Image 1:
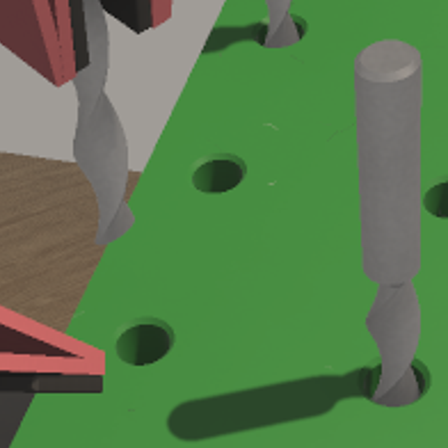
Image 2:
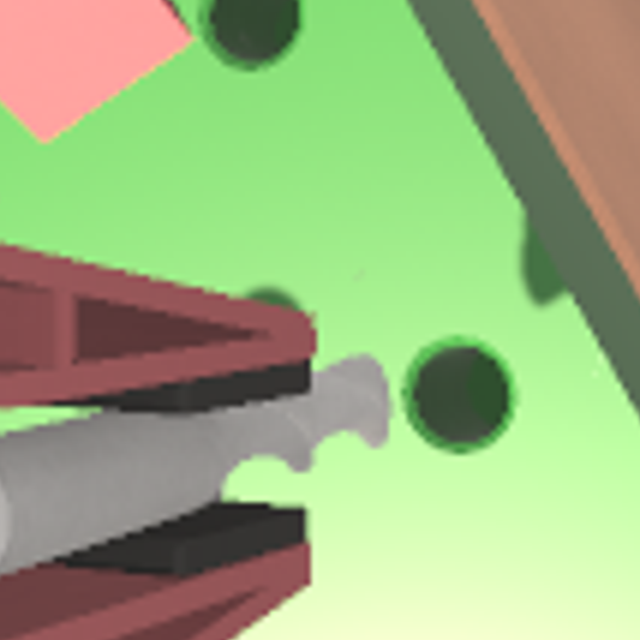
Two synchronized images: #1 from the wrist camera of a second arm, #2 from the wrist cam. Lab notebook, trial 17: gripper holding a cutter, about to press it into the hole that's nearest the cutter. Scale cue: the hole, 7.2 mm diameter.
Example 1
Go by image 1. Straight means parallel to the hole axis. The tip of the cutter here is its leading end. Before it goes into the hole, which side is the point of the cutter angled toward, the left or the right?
It's angled toward the left.

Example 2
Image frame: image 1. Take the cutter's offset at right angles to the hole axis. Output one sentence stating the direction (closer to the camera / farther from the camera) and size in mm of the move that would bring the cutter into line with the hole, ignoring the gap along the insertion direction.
Move it 1 mm farther from the camera.

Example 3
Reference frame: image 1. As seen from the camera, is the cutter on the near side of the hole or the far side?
near

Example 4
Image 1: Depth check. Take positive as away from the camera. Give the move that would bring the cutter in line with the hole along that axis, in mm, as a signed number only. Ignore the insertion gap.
+1
